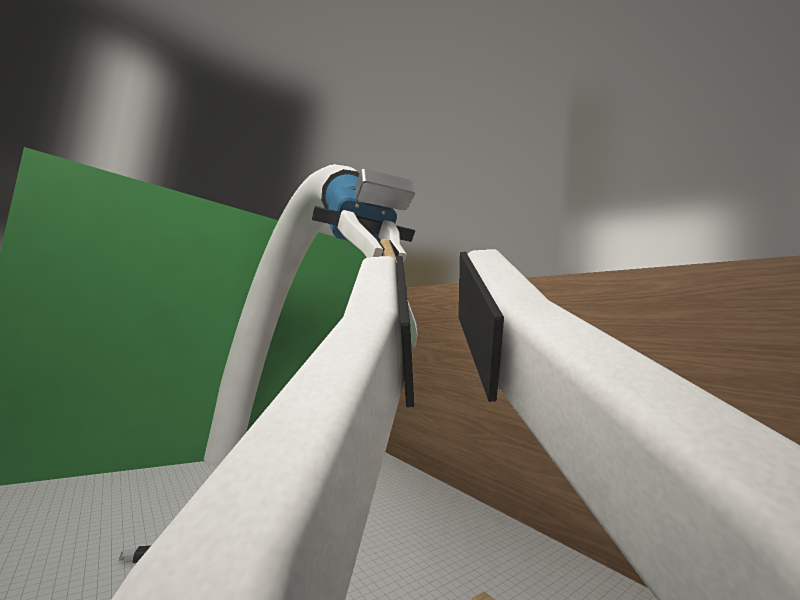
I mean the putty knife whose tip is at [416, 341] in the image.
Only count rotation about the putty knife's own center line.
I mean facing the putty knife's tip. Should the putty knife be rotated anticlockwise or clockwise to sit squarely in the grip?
Clockwise
